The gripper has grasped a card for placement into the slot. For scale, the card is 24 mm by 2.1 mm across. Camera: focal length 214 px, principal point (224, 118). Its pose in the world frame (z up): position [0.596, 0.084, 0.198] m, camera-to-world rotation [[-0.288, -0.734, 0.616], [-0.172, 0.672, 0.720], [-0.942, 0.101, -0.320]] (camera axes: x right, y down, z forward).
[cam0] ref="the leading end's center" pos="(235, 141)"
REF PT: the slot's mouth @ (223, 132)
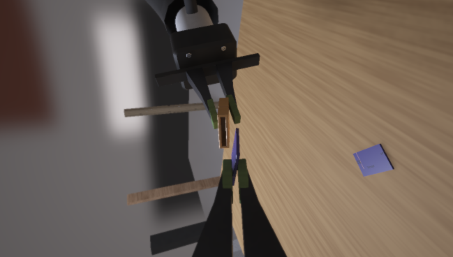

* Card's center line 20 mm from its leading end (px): (235, 158)
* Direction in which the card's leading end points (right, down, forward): [0.04, -0.46, 0.89]
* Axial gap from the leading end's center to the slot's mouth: 7 mm
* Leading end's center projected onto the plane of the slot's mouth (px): (234, 136)

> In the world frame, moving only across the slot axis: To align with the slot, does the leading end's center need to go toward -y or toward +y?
-y

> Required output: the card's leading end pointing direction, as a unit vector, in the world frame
[0.87, 0.32, -0.37]

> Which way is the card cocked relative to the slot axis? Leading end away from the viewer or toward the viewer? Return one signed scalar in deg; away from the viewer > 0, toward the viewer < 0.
-0.6

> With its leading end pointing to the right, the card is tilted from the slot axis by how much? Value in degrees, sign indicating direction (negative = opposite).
0.8

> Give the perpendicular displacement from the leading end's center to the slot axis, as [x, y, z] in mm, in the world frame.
[4.1, -1.9, 8.3]

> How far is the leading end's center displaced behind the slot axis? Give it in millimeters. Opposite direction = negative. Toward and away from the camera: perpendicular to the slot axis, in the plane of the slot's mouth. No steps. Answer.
4

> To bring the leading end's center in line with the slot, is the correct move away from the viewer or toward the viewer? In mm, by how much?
4 mm toward

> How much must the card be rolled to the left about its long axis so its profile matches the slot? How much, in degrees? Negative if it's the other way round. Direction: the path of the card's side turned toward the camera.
9.4

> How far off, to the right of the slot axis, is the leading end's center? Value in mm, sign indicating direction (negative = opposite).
9

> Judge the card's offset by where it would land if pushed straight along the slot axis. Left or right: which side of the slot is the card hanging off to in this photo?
right

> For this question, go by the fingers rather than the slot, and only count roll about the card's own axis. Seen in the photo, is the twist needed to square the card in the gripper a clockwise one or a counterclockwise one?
It's a counterclockwise twist.

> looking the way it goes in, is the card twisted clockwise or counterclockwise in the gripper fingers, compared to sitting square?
clockwise
